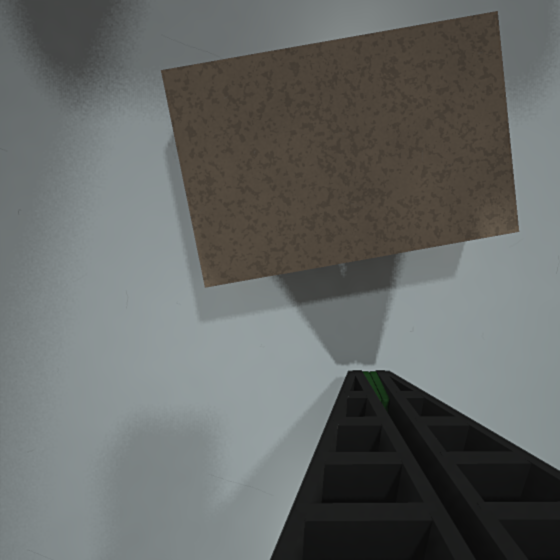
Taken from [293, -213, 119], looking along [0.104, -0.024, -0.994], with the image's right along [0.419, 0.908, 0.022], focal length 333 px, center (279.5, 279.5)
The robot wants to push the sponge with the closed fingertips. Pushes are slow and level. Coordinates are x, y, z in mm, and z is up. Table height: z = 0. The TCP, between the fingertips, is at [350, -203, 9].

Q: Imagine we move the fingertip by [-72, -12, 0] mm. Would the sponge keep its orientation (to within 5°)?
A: No.
